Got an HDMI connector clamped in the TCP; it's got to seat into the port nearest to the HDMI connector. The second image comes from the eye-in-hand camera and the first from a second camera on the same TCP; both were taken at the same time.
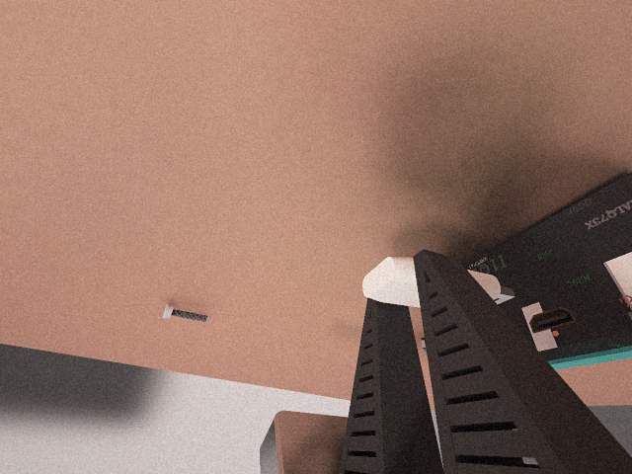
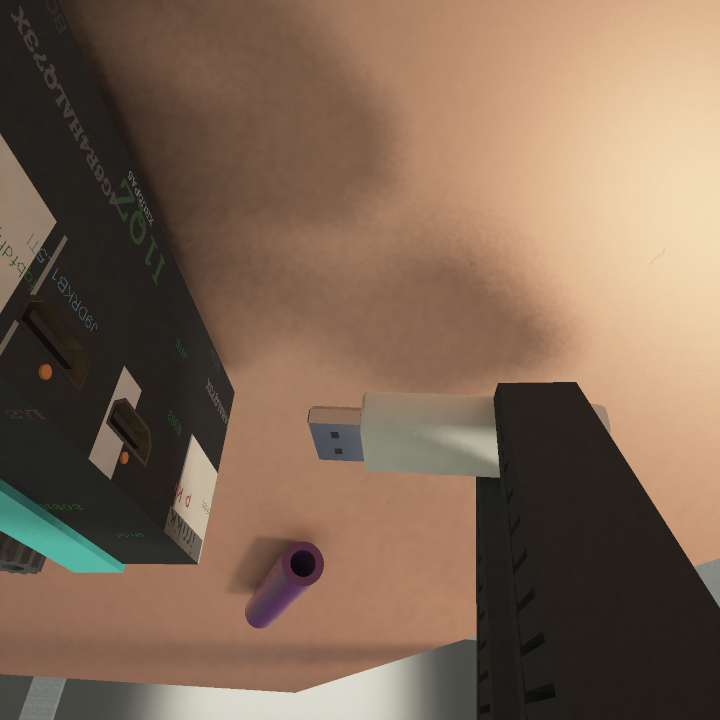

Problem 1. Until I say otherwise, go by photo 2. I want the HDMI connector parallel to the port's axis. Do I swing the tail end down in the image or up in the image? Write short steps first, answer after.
Tip at (314, 430)
30 mm back along its center line: (486, 438)
If it were straight, that would be at (485, 429)
The difference has a component of 8.8 px down in the image
At about 5.84 px/mm, that's 8.8 / 5.84 = 1.5 mm
Its tail end leans asin(1.5 / 30) = 3° that way, so its tip points up in the image
So: Up
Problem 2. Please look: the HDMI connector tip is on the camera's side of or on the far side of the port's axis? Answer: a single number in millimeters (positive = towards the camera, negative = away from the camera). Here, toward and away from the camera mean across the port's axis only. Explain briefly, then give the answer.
Photo 2: tip at (314, 430), port at (132, 430)
Photo 1: tip at (495, 298), port at (550, 319)
Let g be the gap along the axis, d the offset away from photo 2's camera, and s the offset downward in photo 2
s ≈ 0.4 mm
In photo 2 it looks 29.6 mm out along the axis: 0.89 g + 0.46 d = 29.6
In photo 1 it looks -2.6 mm across the axis (down is positive): -0.88 d + 0.48 s = -2.6
Solving: g = 31.6 mm, d = 3.2 mm
So: -3.2
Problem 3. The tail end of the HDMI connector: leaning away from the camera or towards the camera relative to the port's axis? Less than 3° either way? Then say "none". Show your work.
Tip at (314, 430)
30 mm back along its center line: (486, 438)
If it were straight, that would be at (485, 429)
The difference has a component of 1.0 px towards the camera
At about 1.03 px/mm, that's 1.0 / 1.03 = 1.0 mm
Its tail end leans asin(1.0 / 30) = 2° that way, so its tip points away from the camera
So: none
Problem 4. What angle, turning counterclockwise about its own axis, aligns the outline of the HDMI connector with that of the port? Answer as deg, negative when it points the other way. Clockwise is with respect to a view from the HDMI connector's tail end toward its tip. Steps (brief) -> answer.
Across its tip, its midline runs from (312, 442) to (315, 419)
Matched to the port, that would run from (312, 442) to (316, 419)
So it's rolled about 2° counterclockwise
So: -2
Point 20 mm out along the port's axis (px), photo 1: (512, 310)
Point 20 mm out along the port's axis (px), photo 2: (244, 429)
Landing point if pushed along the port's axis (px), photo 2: (141, 432)
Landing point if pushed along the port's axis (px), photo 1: (556, 313)
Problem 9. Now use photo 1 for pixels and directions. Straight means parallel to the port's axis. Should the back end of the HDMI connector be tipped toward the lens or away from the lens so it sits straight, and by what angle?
Away from the lens, 2°
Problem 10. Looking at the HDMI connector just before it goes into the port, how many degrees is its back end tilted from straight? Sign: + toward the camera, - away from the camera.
+2°
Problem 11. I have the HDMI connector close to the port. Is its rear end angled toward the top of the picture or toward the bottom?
Bottom
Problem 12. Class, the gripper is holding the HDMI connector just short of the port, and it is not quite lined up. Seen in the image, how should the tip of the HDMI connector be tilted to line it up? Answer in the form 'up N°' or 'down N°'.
down 3°
